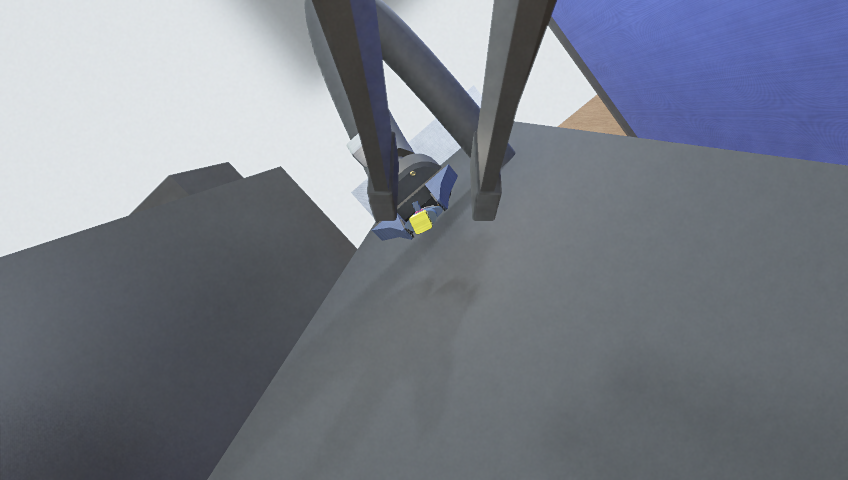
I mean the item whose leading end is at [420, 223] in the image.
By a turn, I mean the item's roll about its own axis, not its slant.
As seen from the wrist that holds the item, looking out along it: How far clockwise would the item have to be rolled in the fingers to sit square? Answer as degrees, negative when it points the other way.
15
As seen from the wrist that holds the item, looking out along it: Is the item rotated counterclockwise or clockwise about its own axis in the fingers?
counterclockwise
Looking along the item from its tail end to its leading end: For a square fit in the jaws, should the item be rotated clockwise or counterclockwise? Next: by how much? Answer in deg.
15° clockwise
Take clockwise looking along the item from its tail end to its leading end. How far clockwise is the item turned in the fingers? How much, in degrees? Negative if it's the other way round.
-15
